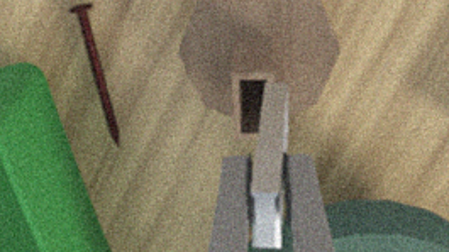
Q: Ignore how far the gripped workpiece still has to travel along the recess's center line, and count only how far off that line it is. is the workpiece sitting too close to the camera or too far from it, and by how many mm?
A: too close to the camera, 4.7 mm
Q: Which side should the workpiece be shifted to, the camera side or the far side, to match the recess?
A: The far side, 4.7 mm.
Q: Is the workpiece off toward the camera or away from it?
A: toward
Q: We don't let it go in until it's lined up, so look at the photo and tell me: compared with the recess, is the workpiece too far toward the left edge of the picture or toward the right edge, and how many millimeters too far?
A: Toward the right edge, 6.6 mm
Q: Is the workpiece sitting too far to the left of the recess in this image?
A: No
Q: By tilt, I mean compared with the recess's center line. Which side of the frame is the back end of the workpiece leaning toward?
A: Left
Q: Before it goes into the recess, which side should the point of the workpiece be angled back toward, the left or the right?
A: It should be angled back toward the left.
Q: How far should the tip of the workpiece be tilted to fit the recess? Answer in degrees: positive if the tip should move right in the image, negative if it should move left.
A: -4°
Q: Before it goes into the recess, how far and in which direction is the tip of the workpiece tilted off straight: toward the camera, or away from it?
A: 5° toward the camera
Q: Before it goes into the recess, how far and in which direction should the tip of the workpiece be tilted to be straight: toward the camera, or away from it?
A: 5° away from the camera
